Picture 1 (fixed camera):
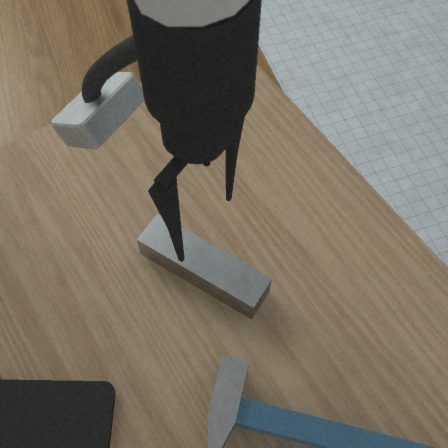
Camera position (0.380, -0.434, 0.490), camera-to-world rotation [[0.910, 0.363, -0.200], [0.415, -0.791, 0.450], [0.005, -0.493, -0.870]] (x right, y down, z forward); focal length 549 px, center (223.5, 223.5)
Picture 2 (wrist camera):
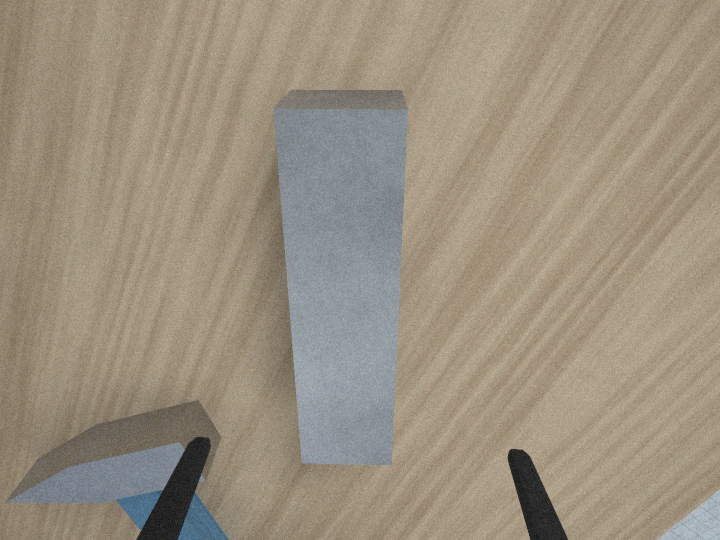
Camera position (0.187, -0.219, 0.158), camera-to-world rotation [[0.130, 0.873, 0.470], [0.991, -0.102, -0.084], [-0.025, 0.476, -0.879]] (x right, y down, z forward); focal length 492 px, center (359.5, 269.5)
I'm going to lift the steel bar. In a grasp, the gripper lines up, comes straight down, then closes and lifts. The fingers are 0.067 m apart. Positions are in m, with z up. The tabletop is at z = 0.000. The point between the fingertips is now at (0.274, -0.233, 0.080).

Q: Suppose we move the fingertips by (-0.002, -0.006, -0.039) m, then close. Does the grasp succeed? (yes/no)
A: no
